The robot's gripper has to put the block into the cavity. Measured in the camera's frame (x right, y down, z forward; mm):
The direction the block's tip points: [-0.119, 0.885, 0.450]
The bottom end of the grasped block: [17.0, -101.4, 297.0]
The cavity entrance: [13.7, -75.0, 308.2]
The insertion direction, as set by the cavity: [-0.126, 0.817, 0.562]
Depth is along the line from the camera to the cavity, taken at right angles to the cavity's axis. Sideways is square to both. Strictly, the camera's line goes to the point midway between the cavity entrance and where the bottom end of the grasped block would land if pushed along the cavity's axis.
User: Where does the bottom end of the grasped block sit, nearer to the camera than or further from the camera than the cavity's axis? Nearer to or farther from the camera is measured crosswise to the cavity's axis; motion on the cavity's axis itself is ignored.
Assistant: Further

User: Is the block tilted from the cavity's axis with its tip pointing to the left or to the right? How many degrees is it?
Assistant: Right, 1°

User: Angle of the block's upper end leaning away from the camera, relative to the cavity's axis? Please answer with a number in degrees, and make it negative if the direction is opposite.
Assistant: 7

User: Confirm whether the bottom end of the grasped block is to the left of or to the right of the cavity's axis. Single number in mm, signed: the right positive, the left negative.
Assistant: -0.8
